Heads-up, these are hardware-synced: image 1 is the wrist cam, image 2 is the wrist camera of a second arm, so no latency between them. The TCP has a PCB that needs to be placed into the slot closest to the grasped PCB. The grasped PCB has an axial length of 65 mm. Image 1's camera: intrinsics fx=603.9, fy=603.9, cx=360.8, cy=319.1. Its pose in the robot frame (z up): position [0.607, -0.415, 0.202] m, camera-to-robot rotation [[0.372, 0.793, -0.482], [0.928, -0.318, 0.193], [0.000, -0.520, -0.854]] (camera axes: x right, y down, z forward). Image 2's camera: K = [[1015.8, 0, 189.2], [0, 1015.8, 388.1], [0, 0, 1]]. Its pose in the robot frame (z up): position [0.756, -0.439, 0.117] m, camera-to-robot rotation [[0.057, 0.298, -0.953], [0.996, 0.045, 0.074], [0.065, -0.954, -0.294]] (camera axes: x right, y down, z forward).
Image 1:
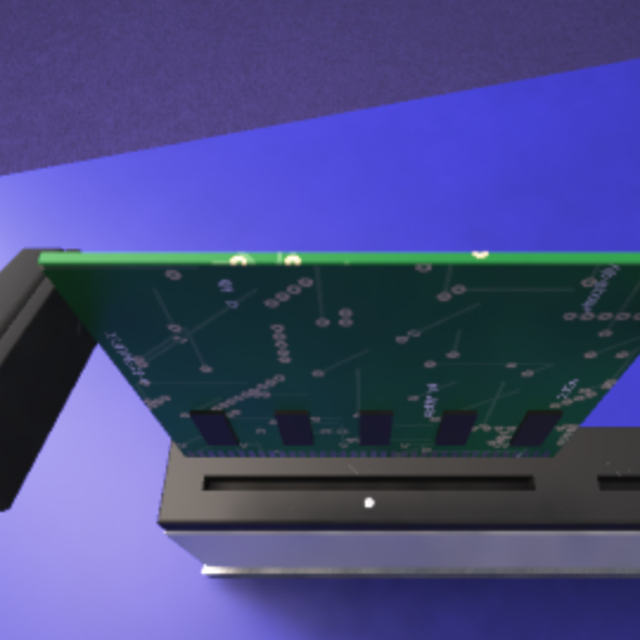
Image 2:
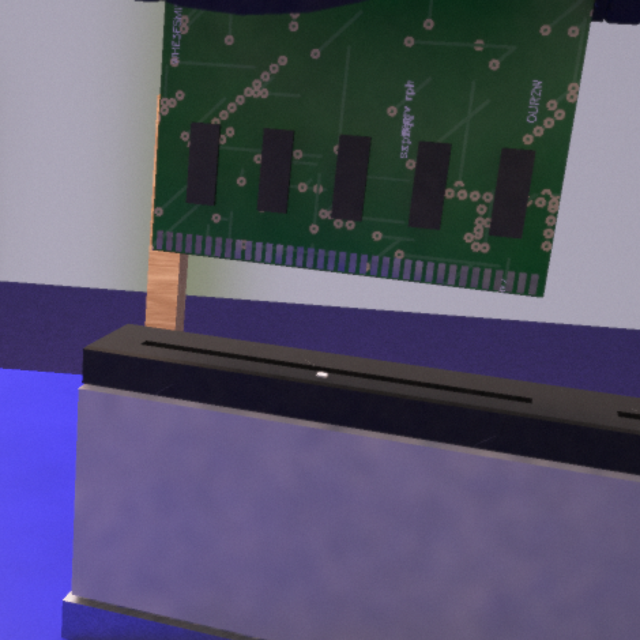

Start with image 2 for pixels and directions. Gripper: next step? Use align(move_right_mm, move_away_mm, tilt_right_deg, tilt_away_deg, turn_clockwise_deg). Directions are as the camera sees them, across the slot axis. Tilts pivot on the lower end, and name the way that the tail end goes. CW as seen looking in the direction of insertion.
align(0.1, -0.2, 0, 0, 0)
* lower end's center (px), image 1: (369, 454)
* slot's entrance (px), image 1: (368, 482)
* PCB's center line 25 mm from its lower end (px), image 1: (371, 405)
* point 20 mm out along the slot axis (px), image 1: (369, 453)
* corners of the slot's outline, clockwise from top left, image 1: (204, 474), (533, 474), (536, 490), (201, 490)
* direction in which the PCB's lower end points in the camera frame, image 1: [0.00, 0.52, 0.85]
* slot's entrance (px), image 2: (326, 370)
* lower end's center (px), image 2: (337, 272)
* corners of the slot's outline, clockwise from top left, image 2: (139, 344), (146, 340), (532, 398), (532, 403)
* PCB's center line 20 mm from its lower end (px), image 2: (349, 163)
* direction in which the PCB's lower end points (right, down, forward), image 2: [-0.07, 0.95, 0.29]
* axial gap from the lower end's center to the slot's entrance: 19.0 mm
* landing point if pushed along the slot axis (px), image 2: (326, 369)
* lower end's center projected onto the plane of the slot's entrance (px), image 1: (368, 481)
